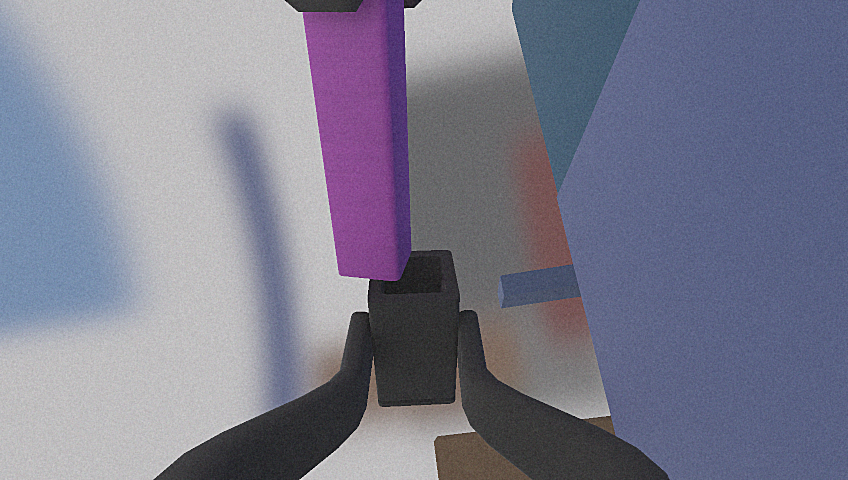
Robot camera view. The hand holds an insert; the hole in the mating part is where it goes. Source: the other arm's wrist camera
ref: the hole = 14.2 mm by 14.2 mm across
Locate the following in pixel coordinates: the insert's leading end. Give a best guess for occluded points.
(376, 261)
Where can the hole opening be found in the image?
(412, 273)
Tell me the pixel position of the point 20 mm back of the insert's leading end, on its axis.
(369, 178)
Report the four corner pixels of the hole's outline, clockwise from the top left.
(382, 257), (441, 255), (446, 292), (380, 294)
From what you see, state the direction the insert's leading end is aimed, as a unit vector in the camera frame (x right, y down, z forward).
[0.01, 0.87, 0.50]
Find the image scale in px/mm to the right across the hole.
4.4
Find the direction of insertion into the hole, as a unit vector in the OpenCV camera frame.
[0.01, 0.86, 0.52]
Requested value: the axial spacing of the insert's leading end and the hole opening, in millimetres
2.5
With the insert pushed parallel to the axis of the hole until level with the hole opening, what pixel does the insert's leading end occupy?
(377, 270)
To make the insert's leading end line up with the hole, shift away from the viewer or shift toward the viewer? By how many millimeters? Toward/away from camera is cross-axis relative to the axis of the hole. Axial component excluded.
2.3 mm toward
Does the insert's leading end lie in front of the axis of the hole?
no
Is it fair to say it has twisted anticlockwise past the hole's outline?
No
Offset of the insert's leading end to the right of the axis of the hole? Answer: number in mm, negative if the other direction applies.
-8.1
